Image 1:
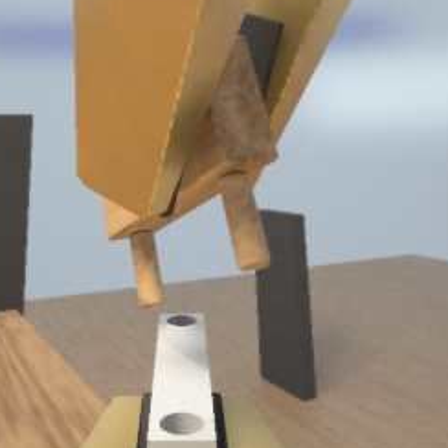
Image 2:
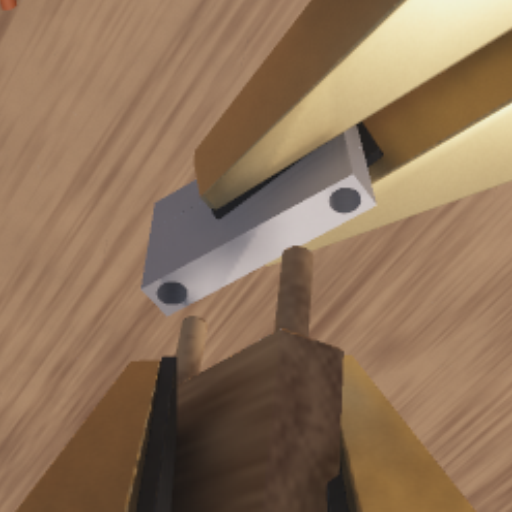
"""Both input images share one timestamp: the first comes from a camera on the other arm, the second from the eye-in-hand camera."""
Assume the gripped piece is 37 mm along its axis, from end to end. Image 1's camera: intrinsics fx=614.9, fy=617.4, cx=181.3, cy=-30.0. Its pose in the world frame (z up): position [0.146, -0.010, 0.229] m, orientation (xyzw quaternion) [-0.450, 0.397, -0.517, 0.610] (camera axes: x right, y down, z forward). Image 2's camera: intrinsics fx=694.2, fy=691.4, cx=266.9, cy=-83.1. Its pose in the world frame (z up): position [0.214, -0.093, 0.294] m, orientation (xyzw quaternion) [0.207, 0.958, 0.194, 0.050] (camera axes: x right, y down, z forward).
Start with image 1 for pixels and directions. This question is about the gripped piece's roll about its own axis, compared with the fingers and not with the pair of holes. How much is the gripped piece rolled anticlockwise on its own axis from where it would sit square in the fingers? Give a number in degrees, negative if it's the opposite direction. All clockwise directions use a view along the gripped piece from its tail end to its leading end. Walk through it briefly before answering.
Across its leading end, its midline runs from (184, 293) to (209, 288)
Square in the fingers, that would run from (188, 291) to (205, 289)
So it's rolled about 27° clockwise
Answer: -27

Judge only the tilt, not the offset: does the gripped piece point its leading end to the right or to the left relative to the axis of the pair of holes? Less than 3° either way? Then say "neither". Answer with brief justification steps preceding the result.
Leading end at (197, 290)
10 mm back along its center line: (185, 230)
If it were straight, that would be at (196, 230)
The difference has a component of 11.2 px to the left
At about 5.48 px/mm, that's 11.2 / 5.48 = 2.0 mm
Its tail end leans asin(2.0 / 10) = 12° that way, so its leading end points to the right
Answer: right

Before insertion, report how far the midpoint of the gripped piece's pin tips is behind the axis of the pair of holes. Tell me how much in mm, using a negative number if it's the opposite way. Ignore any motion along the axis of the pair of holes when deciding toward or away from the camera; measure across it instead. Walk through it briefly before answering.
Image 1: leading end at (197, 290), pair of holes at (181, 362)
Image 2: leading end at (242, 289), pair of holes at (256, 248)
Let g be the gap along the axis, d the offset away from image 1's camera, and s the offset to the right in image 1
s ≈ 2.7 mm
In image 1 it looks 10.7 mm out along the axis: 0.94 g + 0.35 d = 10.7
In image 2 it looks -2.8 mm across the axis (right is positive): -0.85 d - 0.52 s = -2.8
Solving: g = 10.8 mm, d = 1.6 mm
Answer: 1.6

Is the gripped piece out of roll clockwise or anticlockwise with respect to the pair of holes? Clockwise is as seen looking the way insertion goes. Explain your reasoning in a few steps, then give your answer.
Across its leading end, its midline runs from (184, 293) to (209, 288)
Matched to the pair of holes, that would run from (183, 293) to (211, 287)
So it's rolled about 27° anticlockwise
Answer: anticlockwise

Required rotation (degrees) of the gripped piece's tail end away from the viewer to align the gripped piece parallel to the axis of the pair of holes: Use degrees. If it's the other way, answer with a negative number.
-19

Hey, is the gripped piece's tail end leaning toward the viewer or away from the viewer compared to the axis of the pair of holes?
away

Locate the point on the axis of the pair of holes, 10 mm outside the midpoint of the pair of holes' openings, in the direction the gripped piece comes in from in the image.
(181, 298)

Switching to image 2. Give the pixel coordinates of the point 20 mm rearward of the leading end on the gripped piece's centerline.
(222, 420)

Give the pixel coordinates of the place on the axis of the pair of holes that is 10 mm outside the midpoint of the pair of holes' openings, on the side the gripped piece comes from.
(257, 291)

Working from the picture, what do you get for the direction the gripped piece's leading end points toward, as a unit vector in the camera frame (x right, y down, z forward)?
[0.12, -0.64, 0.76]

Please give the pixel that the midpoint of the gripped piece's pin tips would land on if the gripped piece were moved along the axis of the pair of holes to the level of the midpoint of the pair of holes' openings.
(241, 243)

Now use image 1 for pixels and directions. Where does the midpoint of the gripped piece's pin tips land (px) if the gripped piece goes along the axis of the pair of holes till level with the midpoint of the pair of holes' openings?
(197, 358)

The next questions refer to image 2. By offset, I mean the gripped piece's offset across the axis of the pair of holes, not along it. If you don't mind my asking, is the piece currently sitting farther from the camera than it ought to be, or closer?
closer

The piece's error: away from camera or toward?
Toward the camera.

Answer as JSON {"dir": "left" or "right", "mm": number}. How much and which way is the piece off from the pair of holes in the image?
{"dir": "left", "mm": 2.9}

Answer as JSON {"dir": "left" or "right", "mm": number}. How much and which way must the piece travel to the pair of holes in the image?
{"dir": "right", "mm": 2.9}
